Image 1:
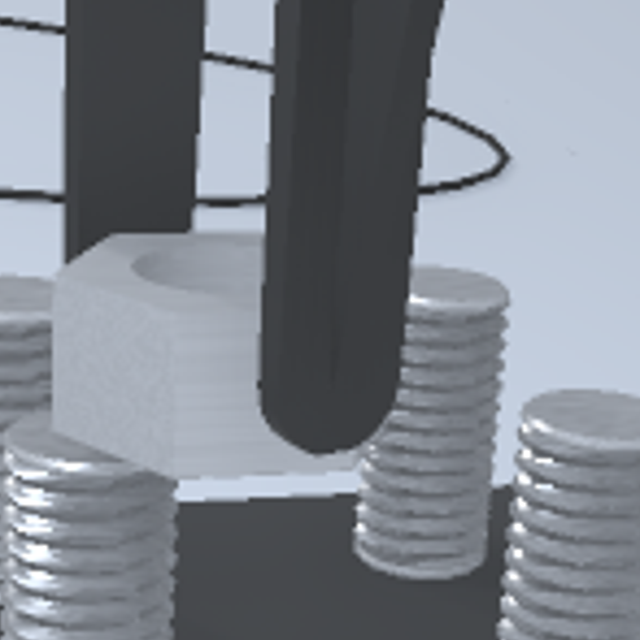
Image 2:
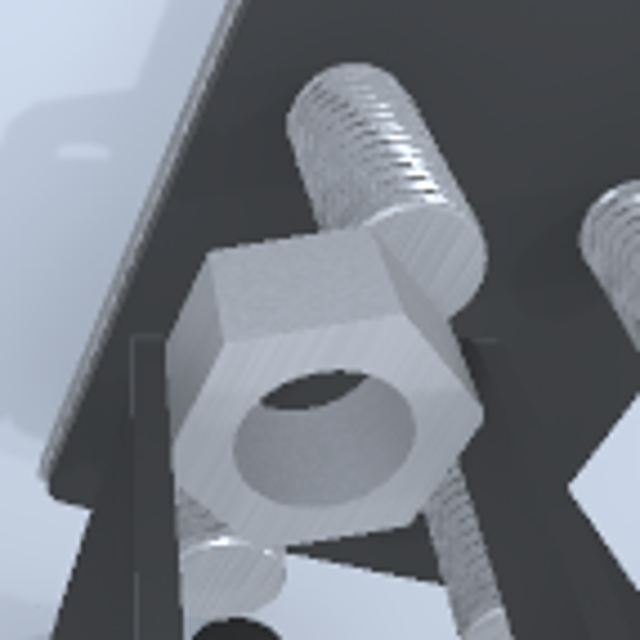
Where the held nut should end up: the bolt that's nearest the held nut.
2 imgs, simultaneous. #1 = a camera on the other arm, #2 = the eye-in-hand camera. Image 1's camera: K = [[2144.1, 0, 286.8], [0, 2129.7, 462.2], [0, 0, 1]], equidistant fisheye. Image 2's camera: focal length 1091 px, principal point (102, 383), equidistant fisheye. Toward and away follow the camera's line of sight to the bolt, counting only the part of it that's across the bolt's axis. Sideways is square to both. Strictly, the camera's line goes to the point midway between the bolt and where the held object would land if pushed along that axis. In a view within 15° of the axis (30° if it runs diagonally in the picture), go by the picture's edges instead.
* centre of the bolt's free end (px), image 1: (91, 434)
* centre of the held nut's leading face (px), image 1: (224, 424)
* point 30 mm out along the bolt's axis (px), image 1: (97, 212)
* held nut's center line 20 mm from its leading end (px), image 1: (231, 272)
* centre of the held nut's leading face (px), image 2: (302, 346)
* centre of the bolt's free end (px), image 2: (413, 271)
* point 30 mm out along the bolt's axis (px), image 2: (465, 407)
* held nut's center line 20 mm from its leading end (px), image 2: (325, 441)
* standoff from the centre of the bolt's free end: 5 mm
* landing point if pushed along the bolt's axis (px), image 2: (297, 325)
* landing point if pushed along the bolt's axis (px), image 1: (222, 463)
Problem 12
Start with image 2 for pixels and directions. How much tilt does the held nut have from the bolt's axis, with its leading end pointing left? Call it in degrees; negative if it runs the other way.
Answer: 0.8
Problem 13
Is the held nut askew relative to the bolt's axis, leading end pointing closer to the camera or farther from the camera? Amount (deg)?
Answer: closer, 0.4°
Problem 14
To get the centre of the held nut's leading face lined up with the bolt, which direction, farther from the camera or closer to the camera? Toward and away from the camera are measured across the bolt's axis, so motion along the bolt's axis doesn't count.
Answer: closer
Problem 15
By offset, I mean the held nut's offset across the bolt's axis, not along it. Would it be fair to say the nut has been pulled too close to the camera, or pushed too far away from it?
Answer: pushed
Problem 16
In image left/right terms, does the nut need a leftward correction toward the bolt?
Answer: No
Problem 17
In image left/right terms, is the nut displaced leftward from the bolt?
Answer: Yes
